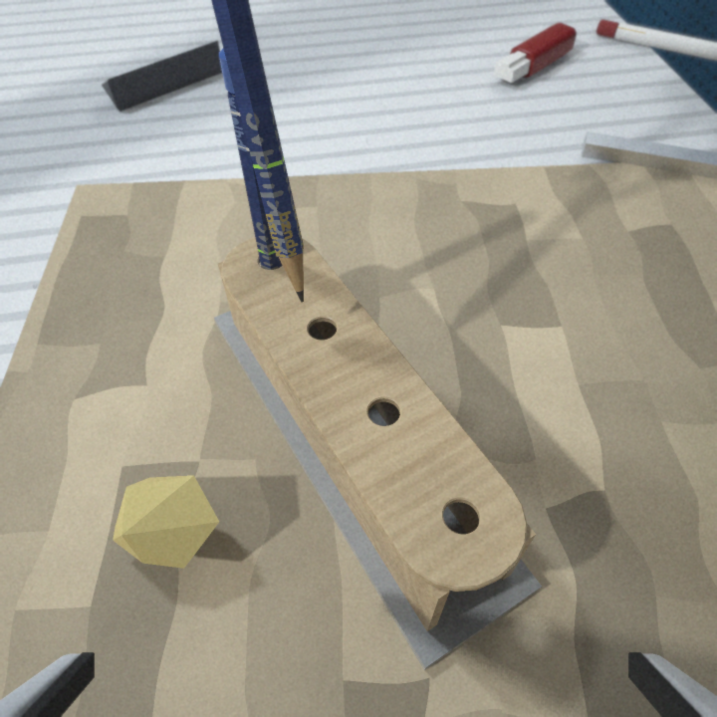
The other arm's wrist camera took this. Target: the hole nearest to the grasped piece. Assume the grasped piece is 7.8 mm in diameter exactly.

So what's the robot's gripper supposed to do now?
Tilt the grasped piece's top 6 degrees to the right and 20 degrees nearer to the camera, pivoting on its bottom. Shift the grasped piece 4.7 mm to the right and 1.0 mm further from the camera. Then push it straight in.
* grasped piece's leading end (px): (302, 301)
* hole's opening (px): (322, 327)
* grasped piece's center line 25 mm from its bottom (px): (280, 212)
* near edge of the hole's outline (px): (323, 339)
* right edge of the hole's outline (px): (336, 326)
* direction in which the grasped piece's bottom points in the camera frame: [0.15, 0.82, 0.56]
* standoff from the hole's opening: 12.9 mm
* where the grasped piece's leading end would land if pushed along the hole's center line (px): (306, 332)
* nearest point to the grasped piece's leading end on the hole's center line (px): (319, 297)
